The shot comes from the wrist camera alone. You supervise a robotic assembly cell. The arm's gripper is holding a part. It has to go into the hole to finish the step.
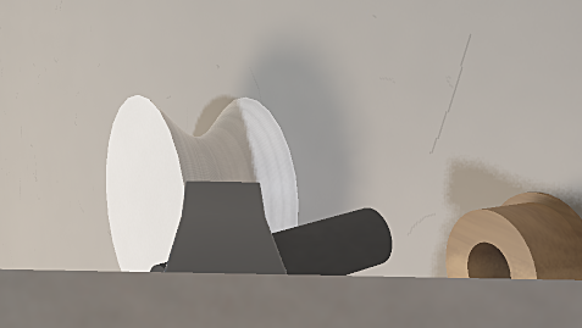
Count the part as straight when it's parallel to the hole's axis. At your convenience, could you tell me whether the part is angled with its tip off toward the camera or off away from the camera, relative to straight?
Away
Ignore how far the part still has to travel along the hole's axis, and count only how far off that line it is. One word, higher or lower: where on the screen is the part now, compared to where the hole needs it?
higher
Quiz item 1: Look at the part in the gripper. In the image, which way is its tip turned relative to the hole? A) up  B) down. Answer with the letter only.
A
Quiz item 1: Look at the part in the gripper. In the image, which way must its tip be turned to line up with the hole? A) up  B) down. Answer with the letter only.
B
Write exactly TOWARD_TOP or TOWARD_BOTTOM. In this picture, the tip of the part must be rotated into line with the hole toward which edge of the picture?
TOWARD_BOTTOM
